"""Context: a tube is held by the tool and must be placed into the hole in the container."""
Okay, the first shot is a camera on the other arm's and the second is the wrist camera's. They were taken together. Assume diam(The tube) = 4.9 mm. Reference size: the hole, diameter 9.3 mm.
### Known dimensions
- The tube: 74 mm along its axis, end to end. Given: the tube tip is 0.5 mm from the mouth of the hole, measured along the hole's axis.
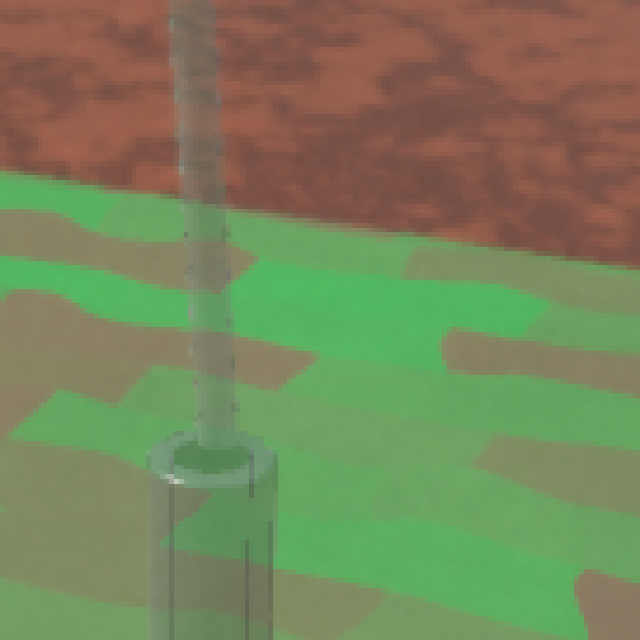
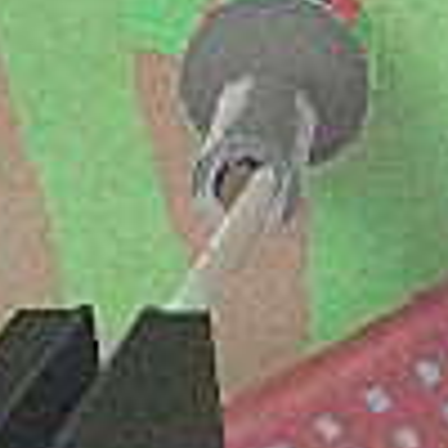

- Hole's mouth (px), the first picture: (211, 455)
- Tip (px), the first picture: (217, 439)
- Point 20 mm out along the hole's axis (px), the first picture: (212, 296)
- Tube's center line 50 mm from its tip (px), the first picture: (194, 41)
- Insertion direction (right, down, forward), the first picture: [-0.01, 0.89, 0.46]
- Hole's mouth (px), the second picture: (246, 188)
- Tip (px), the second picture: (269, 183)
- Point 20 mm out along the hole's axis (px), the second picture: (230, 244)
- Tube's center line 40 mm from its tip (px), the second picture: (195, 306)
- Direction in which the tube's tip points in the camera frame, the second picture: [0.00, -0.41, 0.91]
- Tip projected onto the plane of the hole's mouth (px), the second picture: (270, 182)
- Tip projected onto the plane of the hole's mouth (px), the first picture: (217, 442)
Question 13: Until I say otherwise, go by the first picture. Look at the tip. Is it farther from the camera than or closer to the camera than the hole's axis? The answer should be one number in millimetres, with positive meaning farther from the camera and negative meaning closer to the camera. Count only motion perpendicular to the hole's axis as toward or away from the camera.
+3.3
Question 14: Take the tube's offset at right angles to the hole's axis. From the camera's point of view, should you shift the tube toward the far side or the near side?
The near side
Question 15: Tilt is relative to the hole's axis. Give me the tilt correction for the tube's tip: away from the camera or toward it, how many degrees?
Toward the camera, 6.2°
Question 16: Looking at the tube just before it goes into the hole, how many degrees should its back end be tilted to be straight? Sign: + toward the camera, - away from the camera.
-6.2°
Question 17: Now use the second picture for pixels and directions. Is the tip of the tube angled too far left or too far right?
Too far right
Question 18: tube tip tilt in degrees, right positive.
6.7
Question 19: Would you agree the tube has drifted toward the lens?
Yes
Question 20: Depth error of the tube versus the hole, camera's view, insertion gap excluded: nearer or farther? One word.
nearer
